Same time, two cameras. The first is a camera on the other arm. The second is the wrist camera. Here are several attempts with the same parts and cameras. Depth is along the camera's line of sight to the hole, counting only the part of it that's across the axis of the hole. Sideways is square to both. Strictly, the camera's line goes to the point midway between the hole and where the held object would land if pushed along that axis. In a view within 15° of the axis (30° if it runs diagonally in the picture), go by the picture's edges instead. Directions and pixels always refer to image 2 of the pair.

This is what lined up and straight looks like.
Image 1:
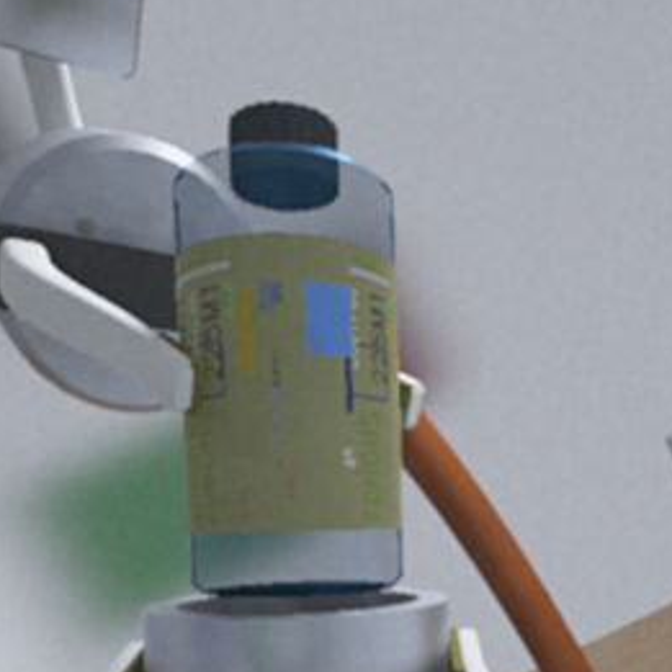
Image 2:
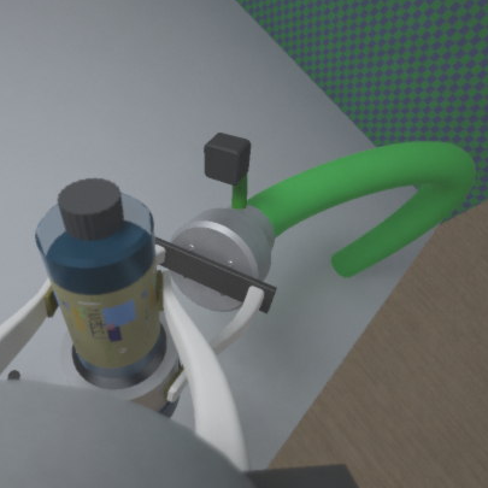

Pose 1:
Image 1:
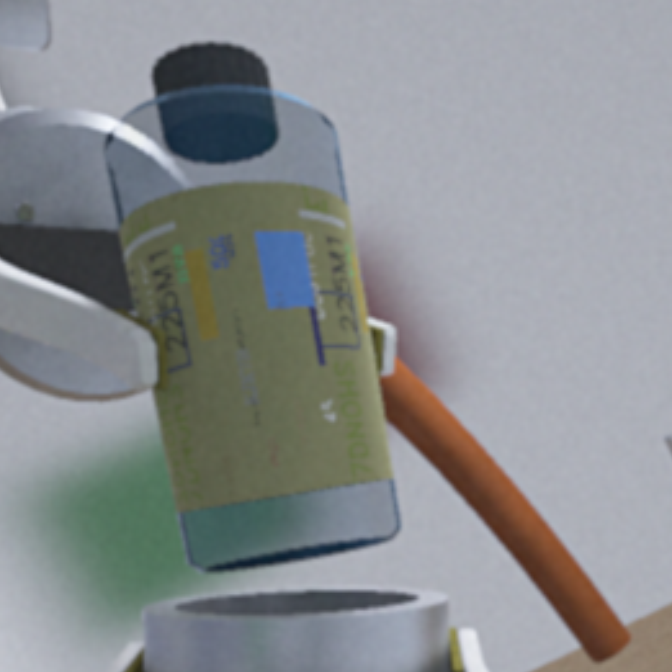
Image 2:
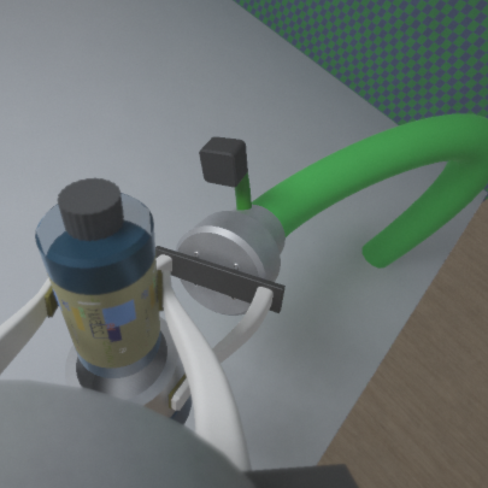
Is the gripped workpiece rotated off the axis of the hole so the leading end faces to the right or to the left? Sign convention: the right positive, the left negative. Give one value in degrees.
-7
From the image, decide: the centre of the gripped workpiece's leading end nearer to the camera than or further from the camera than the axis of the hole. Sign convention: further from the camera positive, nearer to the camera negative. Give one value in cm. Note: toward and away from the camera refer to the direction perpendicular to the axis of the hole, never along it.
0.19
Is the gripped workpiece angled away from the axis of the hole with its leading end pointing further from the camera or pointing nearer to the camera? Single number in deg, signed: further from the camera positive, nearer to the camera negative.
5
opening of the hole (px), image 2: x=121, y=355

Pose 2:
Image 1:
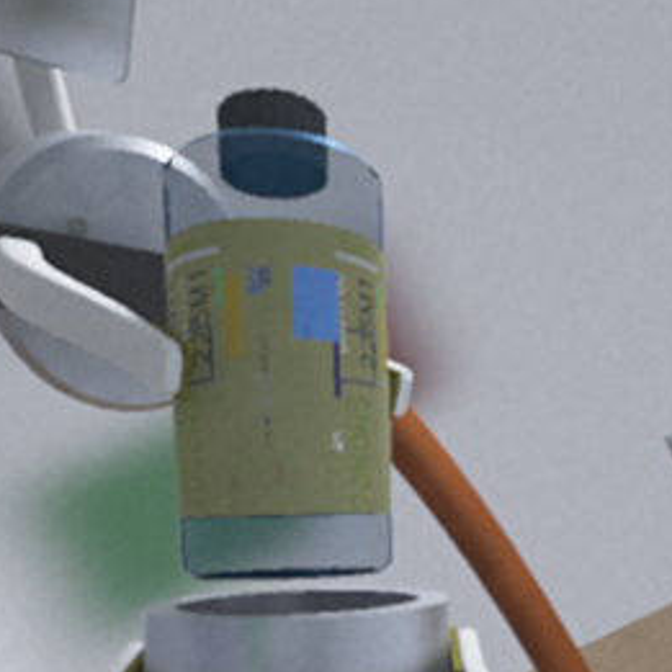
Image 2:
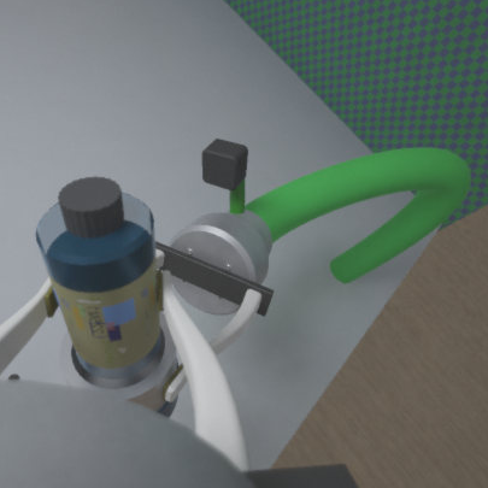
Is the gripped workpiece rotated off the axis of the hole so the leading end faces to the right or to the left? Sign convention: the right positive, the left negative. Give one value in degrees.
0
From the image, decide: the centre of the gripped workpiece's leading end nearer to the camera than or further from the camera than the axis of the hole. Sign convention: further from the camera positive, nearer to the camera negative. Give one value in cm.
-0.26
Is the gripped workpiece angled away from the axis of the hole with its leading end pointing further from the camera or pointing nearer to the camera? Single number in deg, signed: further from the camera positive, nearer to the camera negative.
0
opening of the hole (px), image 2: x=118, y=344

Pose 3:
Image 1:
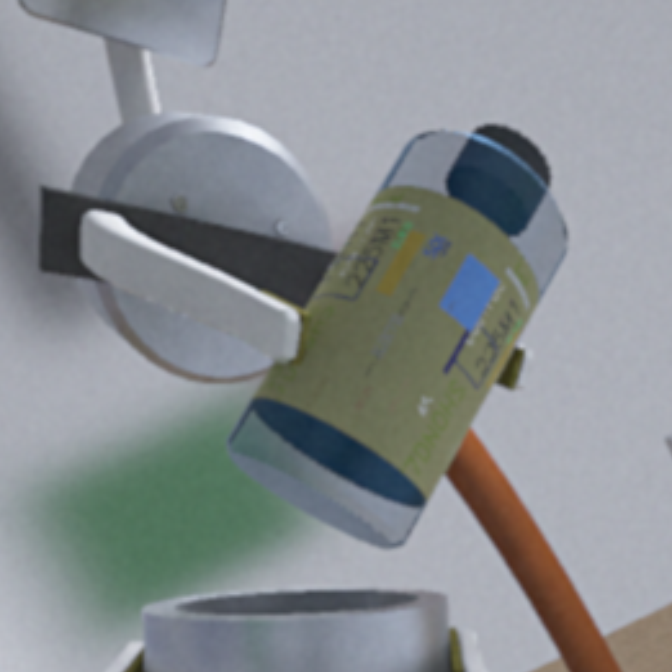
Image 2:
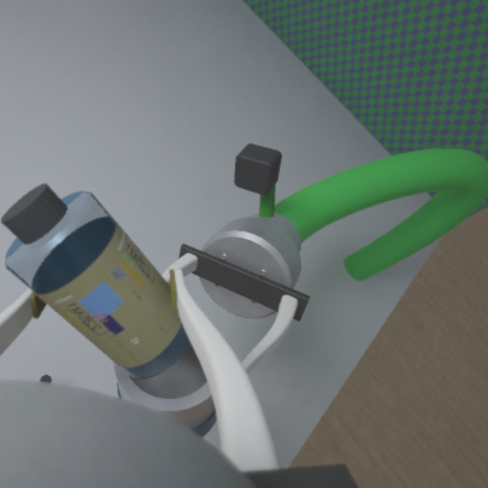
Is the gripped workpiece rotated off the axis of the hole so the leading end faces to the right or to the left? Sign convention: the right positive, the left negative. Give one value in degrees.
31
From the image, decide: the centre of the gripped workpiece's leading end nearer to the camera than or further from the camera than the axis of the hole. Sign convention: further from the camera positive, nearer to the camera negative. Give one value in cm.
-0.39
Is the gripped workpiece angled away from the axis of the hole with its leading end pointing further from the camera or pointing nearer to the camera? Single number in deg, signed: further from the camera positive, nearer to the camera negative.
-10
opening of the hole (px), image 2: x=170, y=353

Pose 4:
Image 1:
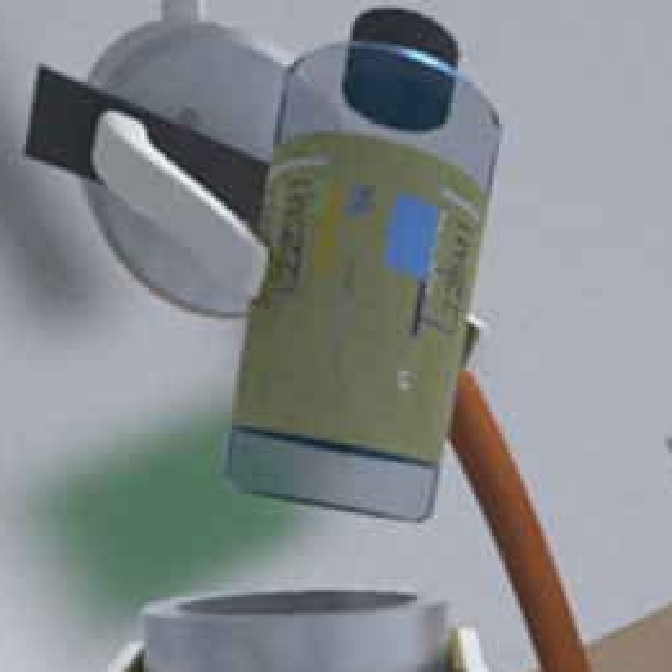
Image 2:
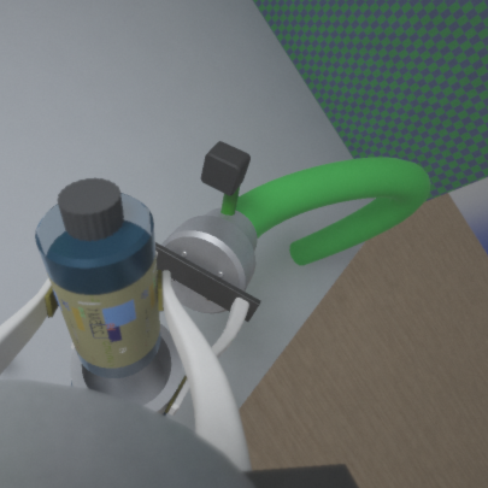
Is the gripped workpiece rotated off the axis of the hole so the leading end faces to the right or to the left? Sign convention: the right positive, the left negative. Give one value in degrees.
9
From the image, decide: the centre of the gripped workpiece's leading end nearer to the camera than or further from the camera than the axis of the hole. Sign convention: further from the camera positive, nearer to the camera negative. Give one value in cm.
0.30
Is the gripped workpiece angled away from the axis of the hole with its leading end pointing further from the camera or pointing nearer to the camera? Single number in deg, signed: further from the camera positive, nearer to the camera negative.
-7
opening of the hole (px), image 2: x=127, y=361
